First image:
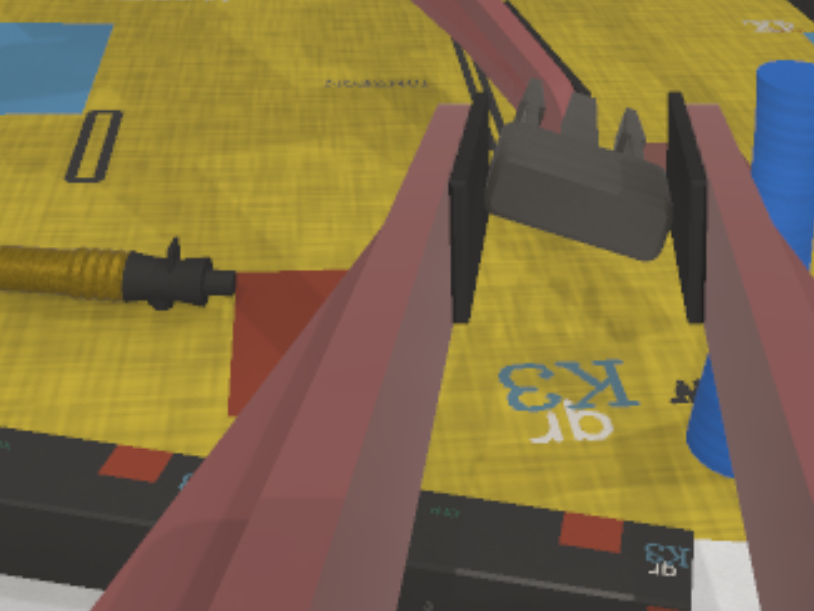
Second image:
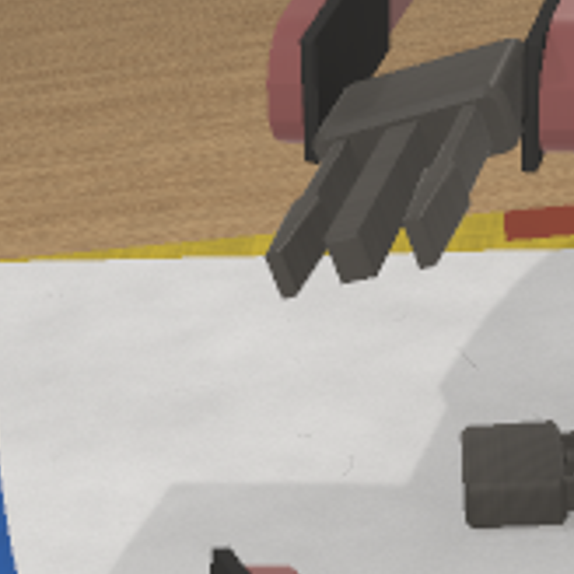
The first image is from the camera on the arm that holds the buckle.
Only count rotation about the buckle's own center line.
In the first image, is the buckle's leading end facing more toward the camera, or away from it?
Away
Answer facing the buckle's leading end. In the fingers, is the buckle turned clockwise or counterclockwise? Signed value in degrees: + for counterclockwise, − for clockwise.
+18.3
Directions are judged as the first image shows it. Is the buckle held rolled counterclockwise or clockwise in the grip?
Clockwise
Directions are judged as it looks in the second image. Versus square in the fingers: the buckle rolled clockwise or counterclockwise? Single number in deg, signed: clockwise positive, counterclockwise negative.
-18.3
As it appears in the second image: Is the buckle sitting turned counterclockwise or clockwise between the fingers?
Counterclockwise
